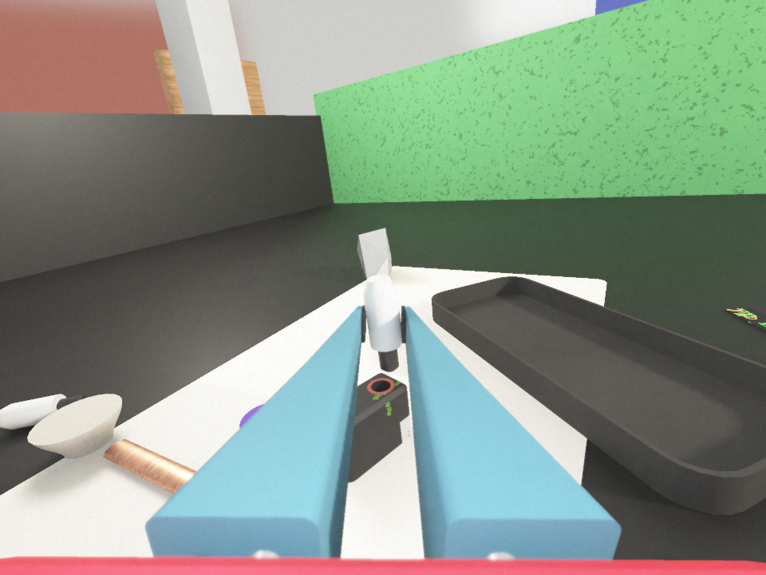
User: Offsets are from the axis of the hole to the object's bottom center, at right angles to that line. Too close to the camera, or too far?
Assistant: Too far.

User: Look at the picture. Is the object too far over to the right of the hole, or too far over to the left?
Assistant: right

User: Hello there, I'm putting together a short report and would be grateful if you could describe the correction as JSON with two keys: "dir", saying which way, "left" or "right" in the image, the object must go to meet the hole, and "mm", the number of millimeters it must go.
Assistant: {"dir": "left", "mm": 5.5}

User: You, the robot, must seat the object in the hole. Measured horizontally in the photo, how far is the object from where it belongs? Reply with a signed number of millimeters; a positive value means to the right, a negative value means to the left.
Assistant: +5.5 mm
